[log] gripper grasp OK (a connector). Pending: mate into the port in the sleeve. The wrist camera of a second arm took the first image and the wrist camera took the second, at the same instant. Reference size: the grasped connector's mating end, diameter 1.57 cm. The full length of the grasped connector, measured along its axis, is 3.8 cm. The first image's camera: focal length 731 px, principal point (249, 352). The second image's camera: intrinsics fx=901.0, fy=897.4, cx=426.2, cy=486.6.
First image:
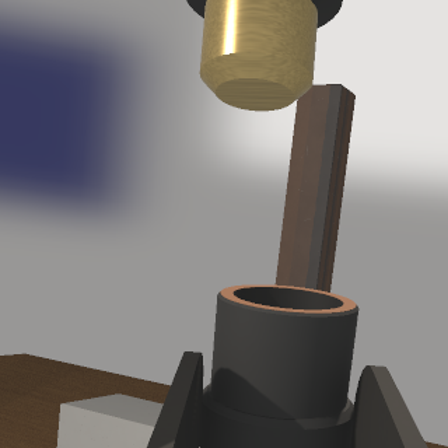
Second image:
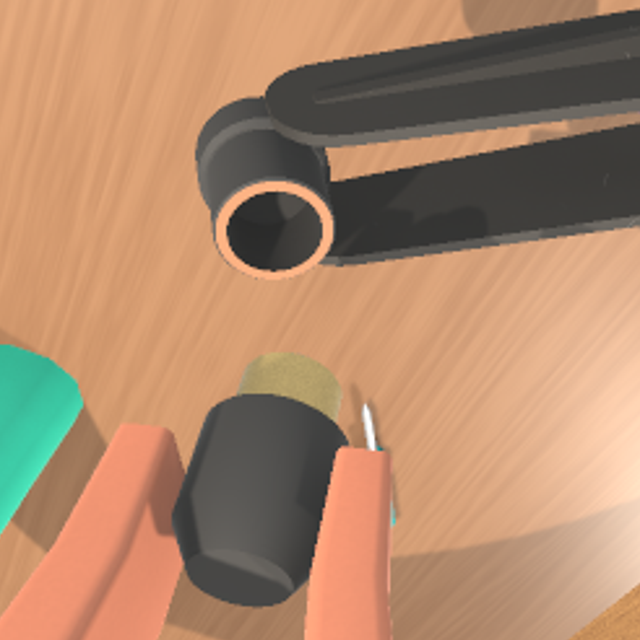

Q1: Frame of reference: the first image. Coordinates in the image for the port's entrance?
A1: (288, 297)

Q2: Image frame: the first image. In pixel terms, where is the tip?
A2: (255, 95)

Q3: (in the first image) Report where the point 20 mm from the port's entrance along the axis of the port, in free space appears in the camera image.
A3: (302, 157)

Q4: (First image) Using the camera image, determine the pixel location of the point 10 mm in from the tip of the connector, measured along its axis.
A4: (260, 25)

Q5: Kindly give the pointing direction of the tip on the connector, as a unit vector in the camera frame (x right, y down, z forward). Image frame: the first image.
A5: [-0.08, 1.00, -0.06]

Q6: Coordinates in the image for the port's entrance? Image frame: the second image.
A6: (275, 232)

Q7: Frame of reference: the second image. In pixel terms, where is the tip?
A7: (295, 377)

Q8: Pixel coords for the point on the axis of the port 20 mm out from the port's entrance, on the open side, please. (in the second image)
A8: (289, 309)

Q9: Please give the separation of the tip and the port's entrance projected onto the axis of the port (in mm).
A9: 27.7 mm

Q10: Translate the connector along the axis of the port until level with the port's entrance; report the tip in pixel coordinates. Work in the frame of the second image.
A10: (275, 267)

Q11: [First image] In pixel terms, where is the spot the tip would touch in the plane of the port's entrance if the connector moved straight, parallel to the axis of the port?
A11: (238, 292)

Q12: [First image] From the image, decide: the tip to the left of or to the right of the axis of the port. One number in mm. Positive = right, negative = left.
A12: -7.4

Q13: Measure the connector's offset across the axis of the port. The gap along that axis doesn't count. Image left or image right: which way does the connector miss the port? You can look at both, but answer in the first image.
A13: Image left

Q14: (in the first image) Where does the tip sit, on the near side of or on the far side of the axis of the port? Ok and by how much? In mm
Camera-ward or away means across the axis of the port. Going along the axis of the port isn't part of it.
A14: far side, 0.5 mm

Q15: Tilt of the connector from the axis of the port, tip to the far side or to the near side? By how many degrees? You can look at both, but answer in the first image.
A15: near side, 18.4°

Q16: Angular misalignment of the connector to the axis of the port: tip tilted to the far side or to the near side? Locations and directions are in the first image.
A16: near side
